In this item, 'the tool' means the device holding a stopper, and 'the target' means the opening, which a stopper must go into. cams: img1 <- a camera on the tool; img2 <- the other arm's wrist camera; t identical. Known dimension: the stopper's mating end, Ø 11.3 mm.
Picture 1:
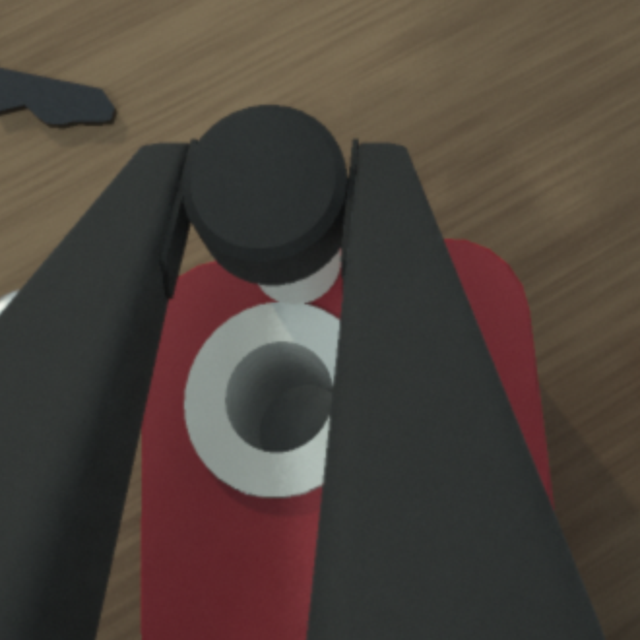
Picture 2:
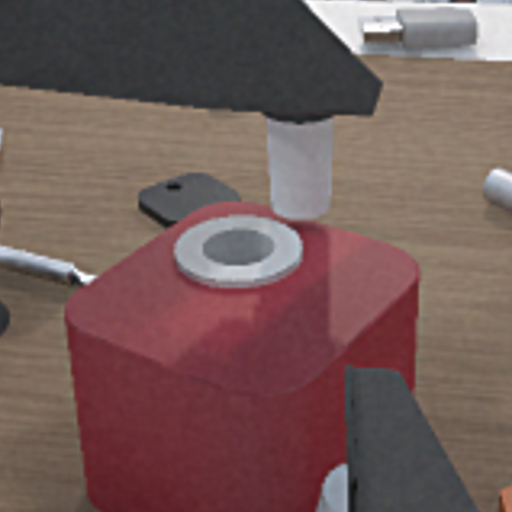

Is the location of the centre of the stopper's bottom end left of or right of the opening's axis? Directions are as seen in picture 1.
right
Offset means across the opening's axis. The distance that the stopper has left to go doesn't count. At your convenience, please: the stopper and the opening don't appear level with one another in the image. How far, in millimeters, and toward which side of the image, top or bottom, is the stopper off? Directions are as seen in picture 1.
Toward the top, 15.2 mm
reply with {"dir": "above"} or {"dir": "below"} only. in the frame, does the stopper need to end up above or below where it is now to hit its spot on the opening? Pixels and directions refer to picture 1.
{"dir": "below"}
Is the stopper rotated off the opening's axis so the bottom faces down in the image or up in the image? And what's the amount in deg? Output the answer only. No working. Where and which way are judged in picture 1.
0 degrees
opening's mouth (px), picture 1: (279, 396)
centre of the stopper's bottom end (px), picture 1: (296, 260)
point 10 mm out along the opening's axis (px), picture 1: (268, 380)
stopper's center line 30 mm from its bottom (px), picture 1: (263, 178)
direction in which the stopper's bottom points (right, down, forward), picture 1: [0.00, 0.43, 0.90]
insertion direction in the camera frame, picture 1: [0.00, 0.43, 0.90]
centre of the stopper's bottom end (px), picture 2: (300, 205)
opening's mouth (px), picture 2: (238, 247)
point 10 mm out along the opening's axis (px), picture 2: (236, 195)
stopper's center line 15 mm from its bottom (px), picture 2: (300, 128)
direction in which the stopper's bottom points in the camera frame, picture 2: [0.00, 0.86, 0.51]
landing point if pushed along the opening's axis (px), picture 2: (301, 214)
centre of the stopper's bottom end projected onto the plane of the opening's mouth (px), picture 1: (298, 264)
